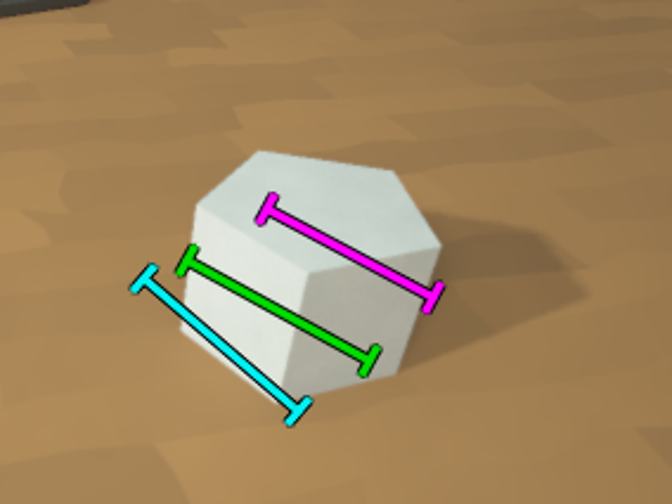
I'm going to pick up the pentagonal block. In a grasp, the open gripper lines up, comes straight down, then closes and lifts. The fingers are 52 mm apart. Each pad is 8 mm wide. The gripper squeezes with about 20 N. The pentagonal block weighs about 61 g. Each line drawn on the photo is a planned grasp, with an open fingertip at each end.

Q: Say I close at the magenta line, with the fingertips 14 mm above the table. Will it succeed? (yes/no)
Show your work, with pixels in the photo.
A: Open fingertips: (266, 208) and (433, 297)
Way in: clear.
The fingers overlap it by 23 mm from their tips.
They meet a corner or a slope.
That's too steep for friction to hold.
Answer: no
